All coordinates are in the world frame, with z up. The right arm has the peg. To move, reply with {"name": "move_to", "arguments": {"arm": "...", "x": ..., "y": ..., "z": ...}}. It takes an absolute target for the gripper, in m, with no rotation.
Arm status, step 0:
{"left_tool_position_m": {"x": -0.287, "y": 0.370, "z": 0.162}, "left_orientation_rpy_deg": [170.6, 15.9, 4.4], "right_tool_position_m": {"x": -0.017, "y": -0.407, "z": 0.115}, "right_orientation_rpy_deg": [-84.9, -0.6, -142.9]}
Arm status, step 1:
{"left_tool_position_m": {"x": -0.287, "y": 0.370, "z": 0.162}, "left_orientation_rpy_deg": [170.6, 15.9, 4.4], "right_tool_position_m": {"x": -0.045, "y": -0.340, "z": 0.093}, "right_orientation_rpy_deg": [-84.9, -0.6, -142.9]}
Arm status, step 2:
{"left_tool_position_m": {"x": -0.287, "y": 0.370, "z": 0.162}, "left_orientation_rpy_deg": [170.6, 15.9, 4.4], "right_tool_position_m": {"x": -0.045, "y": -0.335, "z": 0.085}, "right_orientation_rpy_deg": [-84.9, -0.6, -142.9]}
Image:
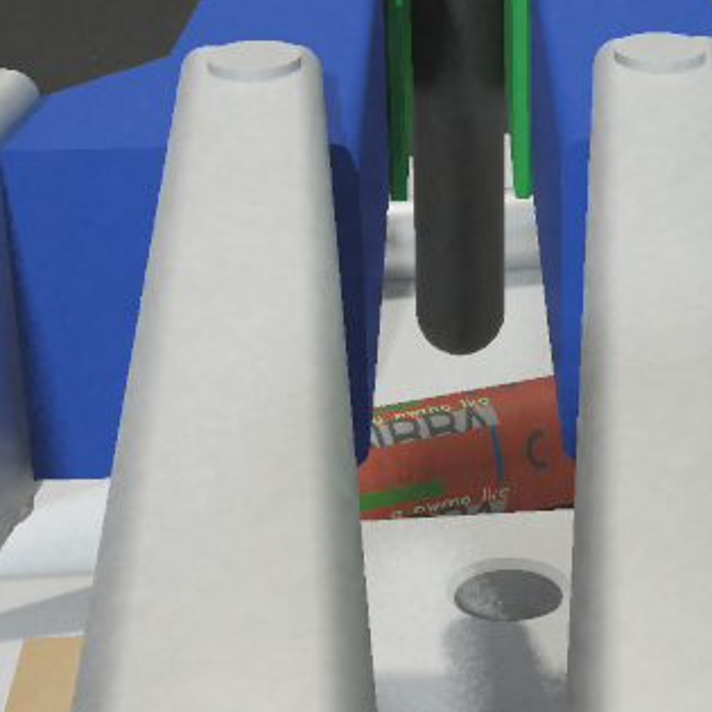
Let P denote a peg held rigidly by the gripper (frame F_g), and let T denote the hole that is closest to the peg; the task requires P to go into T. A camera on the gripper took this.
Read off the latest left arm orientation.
[170.6, 15.9, 4.4]
